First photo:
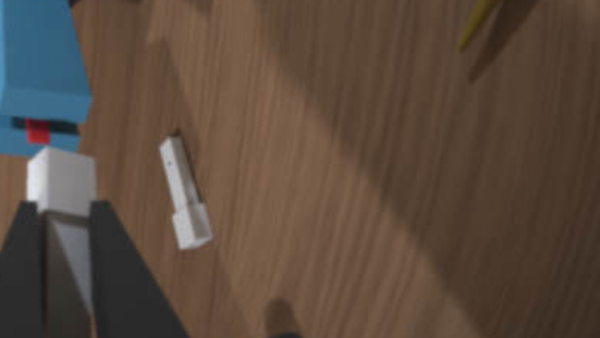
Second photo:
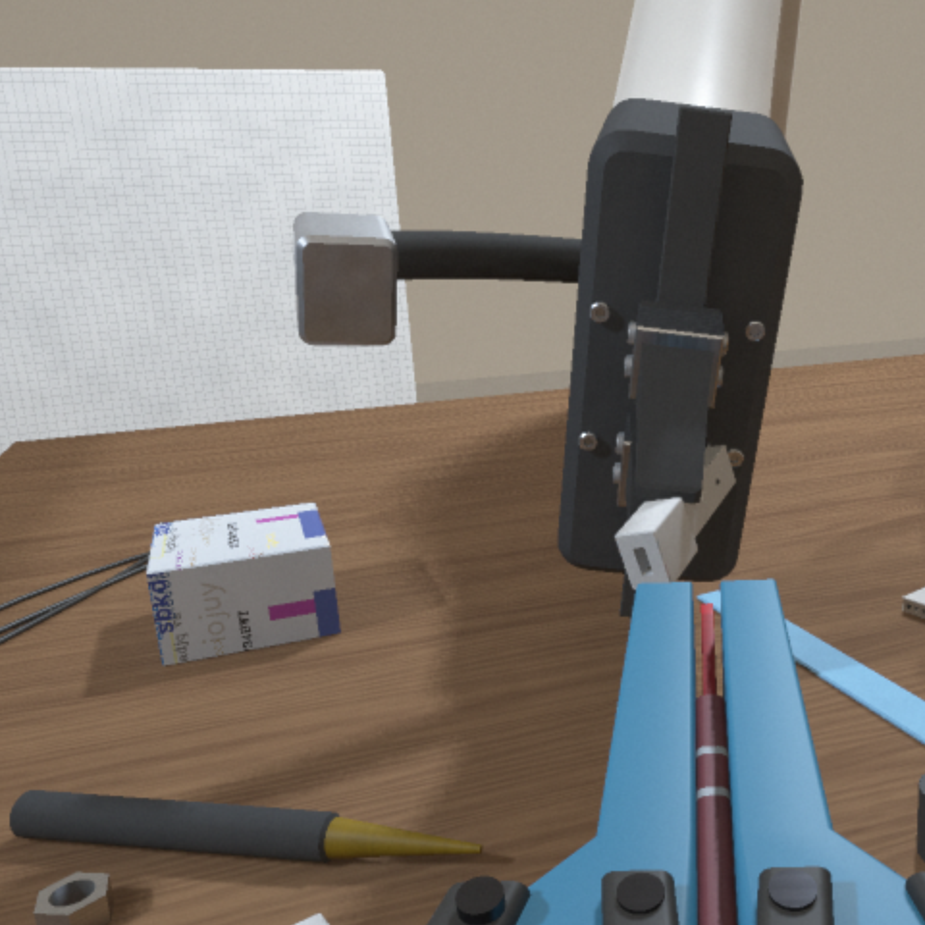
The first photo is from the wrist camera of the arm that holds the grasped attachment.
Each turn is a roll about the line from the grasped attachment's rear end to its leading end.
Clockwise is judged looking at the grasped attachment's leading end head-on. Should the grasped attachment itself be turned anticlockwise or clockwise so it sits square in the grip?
clockwise
